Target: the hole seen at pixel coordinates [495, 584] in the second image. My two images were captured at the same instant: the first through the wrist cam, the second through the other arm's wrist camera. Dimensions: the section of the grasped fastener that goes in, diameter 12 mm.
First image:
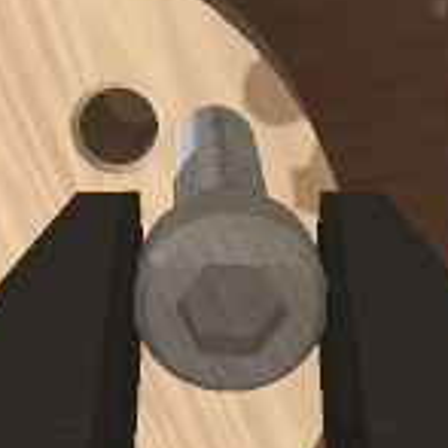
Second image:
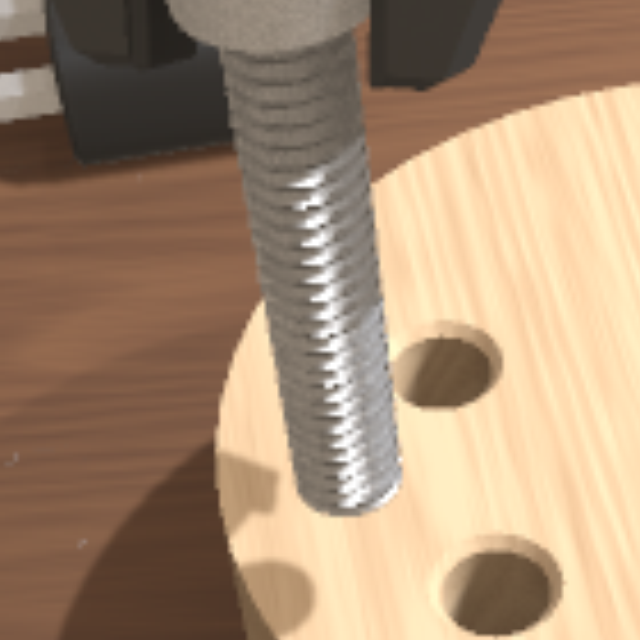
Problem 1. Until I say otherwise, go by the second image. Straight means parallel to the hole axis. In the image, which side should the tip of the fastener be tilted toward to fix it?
Left
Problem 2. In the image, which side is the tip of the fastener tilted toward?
Right
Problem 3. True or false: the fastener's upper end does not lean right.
true
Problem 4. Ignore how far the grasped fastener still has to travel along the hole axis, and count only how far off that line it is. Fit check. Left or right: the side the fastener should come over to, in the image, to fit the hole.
Right
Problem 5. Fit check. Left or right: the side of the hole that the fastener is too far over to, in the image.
Left
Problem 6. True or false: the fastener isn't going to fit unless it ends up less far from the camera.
True
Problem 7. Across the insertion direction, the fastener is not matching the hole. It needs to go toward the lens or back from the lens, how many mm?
Toward the lens, 3.2 mm.
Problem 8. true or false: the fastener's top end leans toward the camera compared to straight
false
